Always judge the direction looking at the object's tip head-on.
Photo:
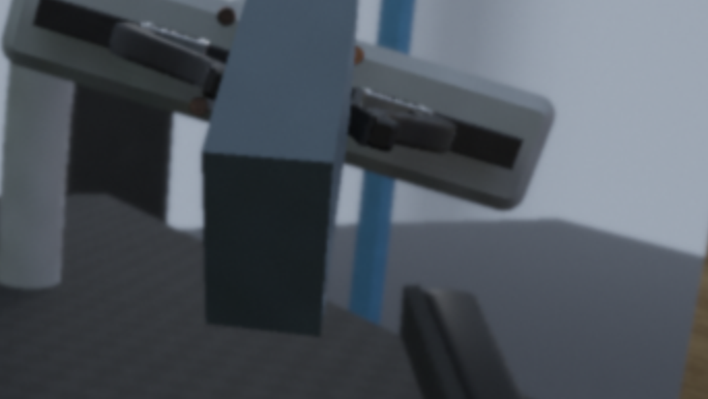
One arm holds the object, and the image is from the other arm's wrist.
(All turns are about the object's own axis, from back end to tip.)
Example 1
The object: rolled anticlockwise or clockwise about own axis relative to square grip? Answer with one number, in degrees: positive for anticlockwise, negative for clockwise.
16
